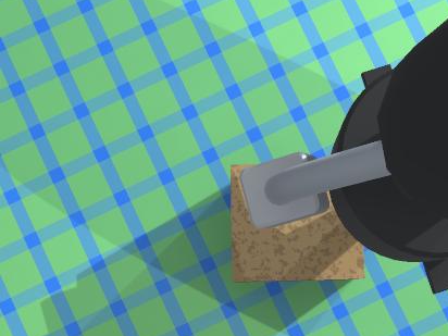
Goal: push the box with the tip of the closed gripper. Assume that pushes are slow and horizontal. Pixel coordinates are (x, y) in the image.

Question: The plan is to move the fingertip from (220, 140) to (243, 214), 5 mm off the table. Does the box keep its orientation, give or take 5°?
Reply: No.
